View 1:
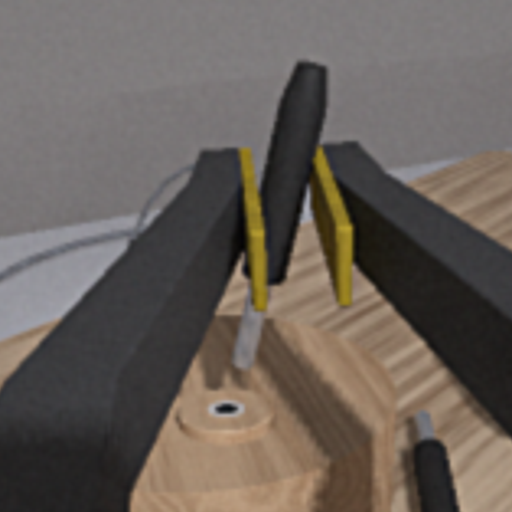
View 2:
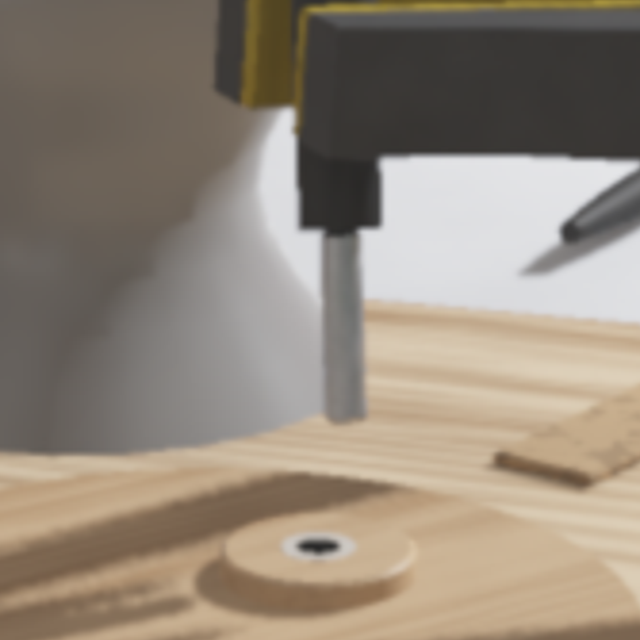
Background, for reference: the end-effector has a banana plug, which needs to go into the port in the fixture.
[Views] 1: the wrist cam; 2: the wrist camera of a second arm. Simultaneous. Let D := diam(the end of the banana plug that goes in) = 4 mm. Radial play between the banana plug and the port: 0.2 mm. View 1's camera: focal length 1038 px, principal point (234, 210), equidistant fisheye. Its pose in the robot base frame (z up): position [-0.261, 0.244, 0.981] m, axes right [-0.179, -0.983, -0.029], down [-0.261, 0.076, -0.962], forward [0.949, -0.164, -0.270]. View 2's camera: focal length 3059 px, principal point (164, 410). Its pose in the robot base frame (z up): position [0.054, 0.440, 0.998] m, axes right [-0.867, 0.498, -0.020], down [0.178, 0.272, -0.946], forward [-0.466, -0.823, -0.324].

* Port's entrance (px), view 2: (318, 546)
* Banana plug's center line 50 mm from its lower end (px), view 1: (305, 97)
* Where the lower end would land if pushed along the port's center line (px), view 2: (346, 529)
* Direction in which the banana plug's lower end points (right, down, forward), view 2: [0.03, 1.00, 0.08]
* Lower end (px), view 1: (241, 365)
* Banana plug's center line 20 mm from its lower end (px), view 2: (339, 208)
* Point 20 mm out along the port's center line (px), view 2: (317, 341)
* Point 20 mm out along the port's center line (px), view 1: (222, 309)
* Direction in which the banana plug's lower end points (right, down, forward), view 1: [-0.21, 0.92, 0.33]
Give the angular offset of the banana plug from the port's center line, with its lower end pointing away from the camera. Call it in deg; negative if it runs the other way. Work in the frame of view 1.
4
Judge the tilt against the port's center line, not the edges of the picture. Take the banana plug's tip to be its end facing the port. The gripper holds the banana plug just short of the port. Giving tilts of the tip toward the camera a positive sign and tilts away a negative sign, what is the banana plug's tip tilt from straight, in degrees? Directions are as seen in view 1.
-4°
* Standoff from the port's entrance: 1.1 cm
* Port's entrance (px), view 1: (226, 409)
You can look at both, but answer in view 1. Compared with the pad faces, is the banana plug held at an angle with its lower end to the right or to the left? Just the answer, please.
Left
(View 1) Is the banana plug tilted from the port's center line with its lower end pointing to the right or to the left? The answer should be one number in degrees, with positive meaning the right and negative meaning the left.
-13
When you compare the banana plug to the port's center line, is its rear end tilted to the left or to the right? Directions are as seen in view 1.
Right
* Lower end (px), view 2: (346, 423)
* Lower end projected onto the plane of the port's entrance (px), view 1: (243, 418)
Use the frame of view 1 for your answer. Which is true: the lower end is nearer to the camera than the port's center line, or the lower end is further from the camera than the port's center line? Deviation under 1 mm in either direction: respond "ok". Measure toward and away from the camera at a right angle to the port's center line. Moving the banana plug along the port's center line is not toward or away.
Nearer
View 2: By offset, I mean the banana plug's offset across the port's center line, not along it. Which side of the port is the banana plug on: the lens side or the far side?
the far side
